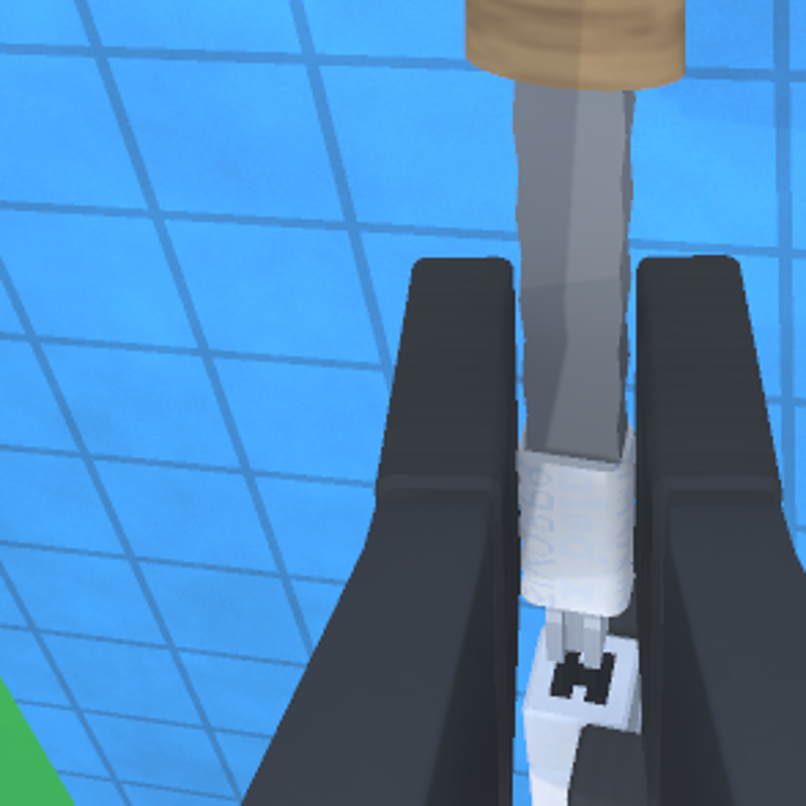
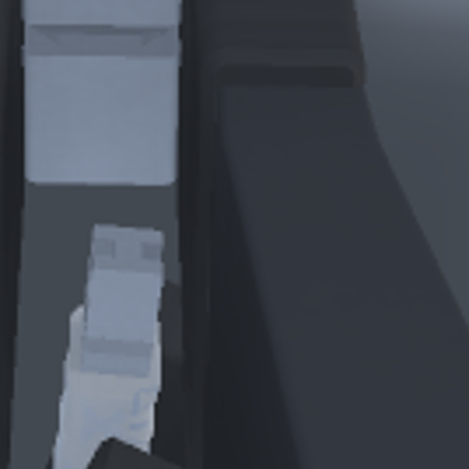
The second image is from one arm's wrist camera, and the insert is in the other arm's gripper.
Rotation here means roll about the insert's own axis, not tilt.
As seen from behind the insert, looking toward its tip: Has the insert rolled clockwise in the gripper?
Yes
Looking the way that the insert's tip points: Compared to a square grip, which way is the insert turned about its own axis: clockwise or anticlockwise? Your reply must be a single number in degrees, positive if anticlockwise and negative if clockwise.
-11
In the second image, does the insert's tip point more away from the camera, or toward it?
Toward
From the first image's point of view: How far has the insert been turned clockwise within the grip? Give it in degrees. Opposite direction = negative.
11
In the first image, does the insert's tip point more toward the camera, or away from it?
Away
